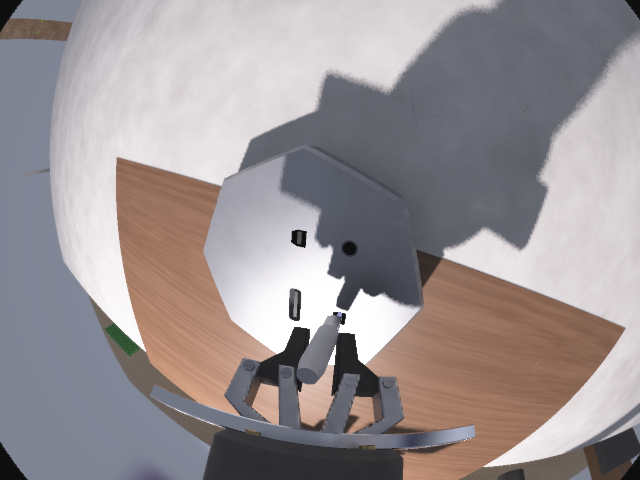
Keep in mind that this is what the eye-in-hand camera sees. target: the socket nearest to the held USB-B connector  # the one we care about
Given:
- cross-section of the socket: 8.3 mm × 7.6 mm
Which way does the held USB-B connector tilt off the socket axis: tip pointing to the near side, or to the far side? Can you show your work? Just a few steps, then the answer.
If it were straight, the held USB-B connector would be seen about 39° from end-on
It's seen about 32° from end-on
Its tail end leans 39 - 32 = 7° to the near side, so its tip points to the far side
So: far side
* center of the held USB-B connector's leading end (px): (333, 321)
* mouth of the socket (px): (338, 317)
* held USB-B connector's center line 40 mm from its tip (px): (309, 371)
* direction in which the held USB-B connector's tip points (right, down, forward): [0.26, -0.16, 0.95]
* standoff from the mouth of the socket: 6.6 mm
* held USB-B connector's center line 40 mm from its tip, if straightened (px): (304, 378)
